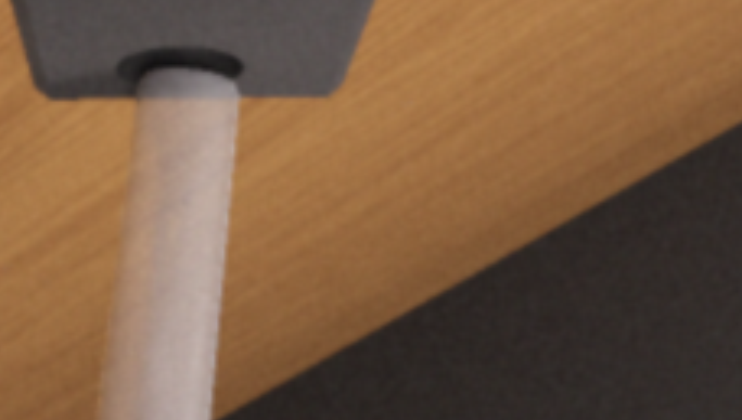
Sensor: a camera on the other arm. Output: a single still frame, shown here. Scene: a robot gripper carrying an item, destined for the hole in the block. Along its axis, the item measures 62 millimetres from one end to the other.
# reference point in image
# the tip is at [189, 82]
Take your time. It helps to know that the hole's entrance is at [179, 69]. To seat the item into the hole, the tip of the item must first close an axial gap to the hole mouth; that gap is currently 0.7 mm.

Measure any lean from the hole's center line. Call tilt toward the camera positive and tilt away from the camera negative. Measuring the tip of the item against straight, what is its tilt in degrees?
+3.2°
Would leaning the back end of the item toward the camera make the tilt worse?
No
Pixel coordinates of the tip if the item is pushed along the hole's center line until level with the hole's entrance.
[189, 75]
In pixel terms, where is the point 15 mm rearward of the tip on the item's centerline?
[171, 248]
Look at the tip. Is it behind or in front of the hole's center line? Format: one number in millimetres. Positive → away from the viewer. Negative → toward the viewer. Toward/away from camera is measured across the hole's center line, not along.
1.7
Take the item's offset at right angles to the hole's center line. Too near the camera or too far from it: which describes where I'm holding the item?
Too far from it.
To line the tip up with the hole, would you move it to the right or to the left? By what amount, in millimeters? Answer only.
0.9 mm left
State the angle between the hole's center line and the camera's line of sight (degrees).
70.5
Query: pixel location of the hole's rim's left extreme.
[115, 69]
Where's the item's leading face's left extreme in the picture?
[143, 77]
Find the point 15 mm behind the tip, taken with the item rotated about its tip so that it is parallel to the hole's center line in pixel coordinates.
[189, 247]
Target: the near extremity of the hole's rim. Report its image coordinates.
[179, 46]
